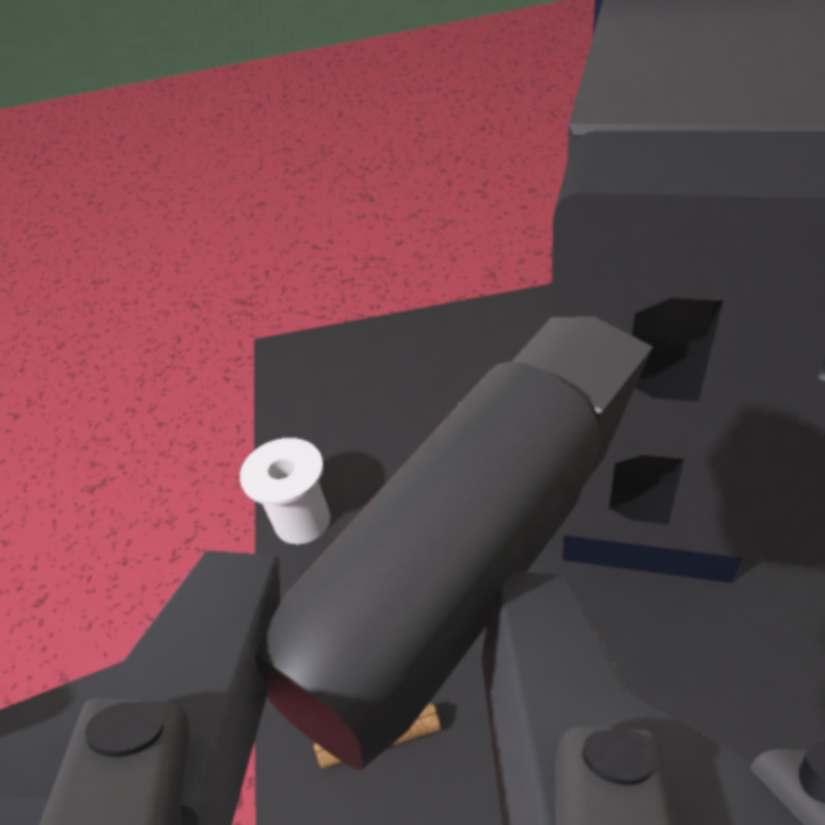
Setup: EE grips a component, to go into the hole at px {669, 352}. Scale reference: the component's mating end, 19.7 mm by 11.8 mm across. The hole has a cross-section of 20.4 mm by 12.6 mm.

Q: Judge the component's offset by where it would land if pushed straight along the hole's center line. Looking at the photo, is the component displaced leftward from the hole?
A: Yes

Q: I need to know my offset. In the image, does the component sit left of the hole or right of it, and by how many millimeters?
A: Left of it, 10.8 mm

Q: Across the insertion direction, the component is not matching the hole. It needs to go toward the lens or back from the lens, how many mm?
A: Back from the lens, 21.7 mm.

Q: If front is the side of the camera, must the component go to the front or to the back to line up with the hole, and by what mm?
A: To the back, 21.7 mm.

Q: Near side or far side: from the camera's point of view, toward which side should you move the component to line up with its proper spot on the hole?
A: Far side

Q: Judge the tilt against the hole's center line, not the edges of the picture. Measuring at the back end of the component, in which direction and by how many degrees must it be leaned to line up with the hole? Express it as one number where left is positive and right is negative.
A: -22°

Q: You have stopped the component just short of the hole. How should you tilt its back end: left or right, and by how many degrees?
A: Right, 22°

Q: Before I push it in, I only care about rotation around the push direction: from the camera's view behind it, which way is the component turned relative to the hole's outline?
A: Clockwise
